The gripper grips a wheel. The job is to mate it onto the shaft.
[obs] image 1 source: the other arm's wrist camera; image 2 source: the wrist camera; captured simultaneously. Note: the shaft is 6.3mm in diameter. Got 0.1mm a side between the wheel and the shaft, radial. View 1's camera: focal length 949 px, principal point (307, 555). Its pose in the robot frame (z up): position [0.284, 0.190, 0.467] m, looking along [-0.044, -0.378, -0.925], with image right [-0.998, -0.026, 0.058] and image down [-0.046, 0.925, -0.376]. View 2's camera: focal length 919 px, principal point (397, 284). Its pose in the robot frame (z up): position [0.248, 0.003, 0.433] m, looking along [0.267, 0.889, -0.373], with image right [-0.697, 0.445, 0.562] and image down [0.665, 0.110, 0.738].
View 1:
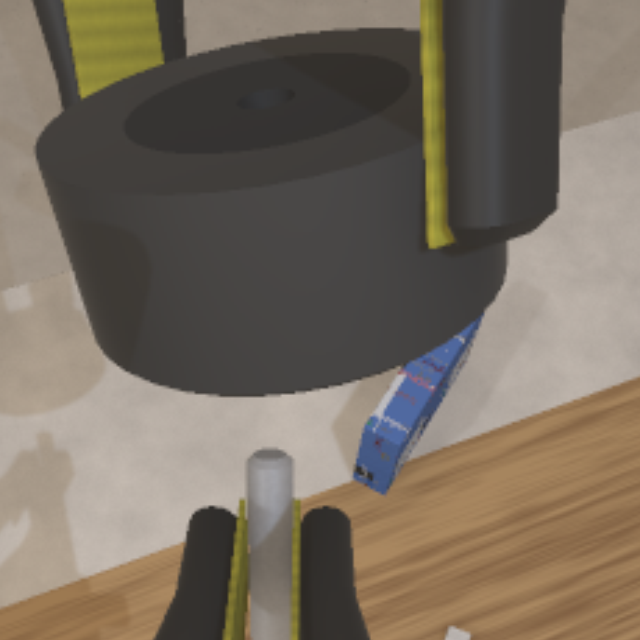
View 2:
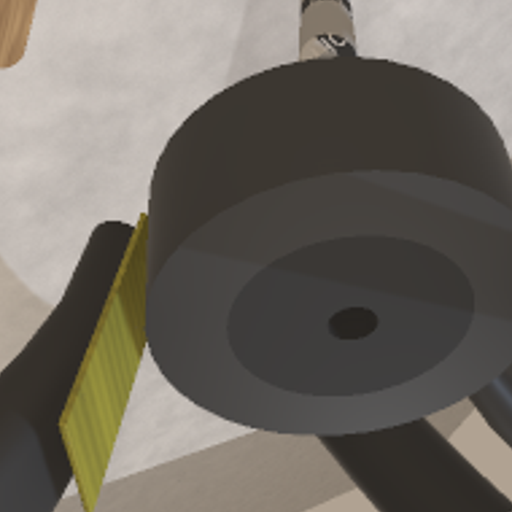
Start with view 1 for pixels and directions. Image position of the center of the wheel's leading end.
(296, 285)

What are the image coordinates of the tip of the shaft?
(269, 454)

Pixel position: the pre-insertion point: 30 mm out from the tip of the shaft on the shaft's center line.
(265, 209)

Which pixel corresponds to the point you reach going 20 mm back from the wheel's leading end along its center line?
(268, 117)

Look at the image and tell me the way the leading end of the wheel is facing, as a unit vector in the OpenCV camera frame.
[0.15, 0.74, 0.66]

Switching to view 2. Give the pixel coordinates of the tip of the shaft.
(333, 180)

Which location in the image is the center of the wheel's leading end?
(333, 206)

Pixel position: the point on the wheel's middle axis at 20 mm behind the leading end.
(351, 312)

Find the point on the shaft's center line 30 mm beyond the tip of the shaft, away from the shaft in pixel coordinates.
(338, 271)

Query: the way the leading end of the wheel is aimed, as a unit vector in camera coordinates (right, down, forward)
[-0.16, -0.74, 0.65]

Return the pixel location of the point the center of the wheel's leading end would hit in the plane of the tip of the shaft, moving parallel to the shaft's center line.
(331, 149)

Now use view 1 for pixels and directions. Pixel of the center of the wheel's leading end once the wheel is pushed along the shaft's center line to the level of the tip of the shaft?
(297, 443)

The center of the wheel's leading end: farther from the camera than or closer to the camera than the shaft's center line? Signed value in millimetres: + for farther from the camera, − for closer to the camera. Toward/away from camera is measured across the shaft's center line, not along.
4

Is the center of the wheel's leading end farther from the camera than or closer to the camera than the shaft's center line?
farther

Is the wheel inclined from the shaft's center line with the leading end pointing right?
yes

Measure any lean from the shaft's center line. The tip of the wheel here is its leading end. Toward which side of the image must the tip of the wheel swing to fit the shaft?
Left

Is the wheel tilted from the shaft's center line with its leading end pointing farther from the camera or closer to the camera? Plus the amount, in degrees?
farther, 15°

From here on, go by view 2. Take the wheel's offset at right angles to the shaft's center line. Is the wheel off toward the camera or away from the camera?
toward the camera

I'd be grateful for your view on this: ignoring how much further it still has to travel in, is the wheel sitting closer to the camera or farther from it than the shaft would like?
closer

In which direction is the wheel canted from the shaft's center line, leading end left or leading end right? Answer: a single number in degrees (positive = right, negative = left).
-5

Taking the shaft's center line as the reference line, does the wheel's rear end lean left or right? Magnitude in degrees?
right, 5°
